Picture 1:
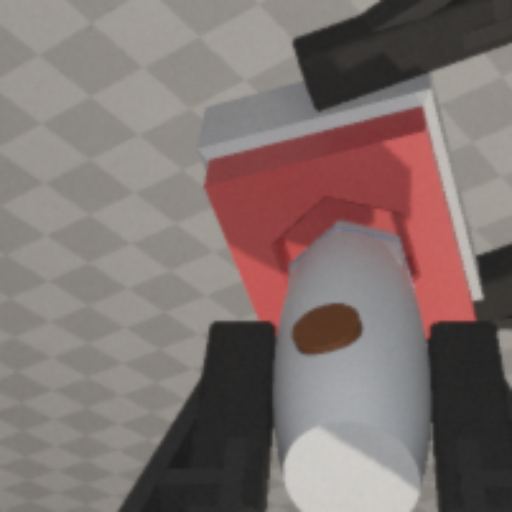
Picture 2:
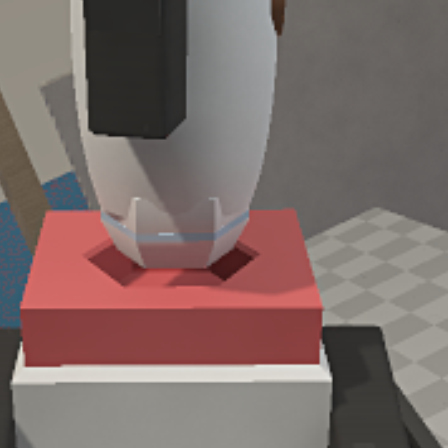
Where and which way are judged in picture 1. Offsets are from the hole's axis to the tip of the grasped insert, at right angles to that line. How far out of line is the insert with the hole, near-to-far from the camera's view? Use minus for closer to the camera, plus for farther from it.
-1 mm
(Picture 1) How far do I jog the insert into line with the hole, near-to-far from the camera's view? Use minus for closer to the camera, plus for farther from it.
+1 mm
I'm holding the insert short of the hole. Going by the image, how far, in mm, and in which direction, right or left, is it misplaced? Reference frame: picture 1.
1 mm, right
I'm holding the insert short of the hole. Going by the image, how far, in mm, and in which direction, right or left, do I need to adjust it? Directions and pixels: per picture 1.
1 mm, left
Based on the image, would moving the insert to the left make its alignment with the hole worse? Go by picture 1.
No
